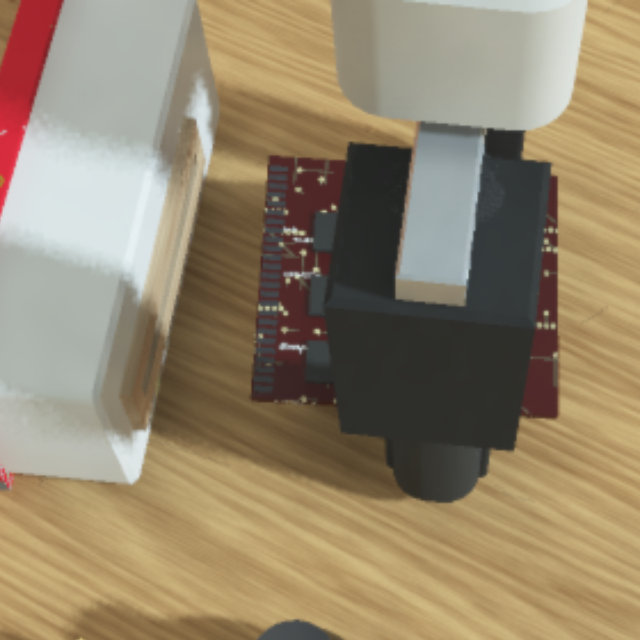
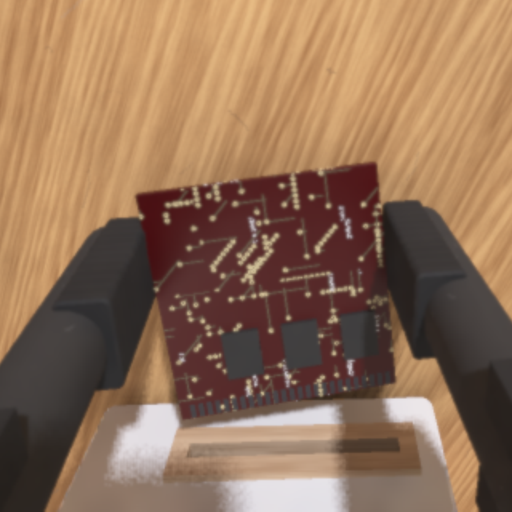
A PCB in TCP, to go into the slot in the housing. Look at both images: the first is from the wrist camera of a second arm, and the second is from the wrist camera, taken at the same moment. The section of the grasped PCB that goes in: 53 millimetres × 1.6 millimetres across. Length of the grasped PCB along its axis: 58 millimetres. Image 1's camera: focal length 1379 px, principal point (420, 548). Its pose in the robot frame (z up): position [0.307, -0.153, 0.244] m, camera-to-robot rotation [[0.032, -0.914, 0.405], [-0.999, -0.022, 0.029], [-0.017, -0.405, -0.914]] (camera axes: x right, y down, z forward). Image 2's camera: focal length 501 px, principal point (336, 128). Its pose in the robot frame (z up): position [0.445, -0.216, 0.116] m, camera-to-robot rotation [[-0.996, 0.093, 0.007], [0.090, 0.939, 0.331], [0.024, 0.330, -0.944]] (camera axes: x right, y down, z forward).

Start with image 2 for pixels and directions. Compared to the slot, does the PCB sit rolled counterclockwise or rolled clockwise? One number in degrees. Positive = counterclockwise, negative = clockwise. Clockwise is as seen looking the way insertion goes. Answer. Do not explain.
5

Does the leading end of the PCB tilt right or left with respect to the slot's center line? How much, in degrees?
right, 5°

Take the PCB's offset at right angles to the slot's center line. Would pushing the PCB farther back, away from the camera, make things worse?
No

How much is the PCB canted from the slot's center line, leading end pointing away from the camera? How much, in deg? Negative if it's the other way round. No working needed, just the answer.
-6

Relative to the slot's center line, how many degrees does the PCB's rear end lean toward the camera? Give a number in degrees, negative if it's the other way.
-6

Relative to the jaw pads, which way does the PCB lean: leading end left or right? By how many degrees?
right, 5°

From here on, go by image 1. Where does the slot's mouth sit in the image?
(171, 270)

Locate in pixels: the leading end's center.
(259, 274)

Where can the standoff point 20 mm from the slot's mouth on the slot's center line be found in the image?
(272, 279)

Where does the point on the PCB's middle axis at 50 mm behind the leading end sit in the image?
(515, 291)

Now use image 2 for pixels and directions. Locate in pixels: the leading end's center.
(291, 399)

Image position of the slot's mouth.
(294, 447)

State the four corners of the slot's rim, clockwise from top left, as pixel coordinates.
(189, 443), (398, 437), (400, 451), (186, 457)

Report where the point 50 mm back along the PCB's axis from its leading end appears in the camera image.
(263, 213)

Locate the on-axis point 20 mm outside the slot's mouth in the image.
(291, 388)

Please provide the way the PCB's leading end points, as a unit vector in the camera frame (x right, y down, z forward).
[0.10, 0.97, 0.24]

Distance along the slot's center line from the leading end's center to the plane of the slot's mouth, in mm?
17.7 mm

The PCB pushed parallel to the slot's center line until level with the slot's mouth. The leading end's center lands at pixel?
(293, 451)

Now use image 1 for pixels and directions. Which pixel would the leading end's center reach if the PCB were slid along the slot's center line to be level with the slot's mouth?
(170, 267)

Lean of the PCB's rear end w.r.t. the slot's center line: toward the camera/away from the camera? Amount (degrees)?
away, 8°

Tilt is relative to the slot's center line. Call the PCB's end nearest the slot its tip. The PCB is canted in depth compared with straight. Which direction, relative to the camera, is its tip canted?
Toward the camera
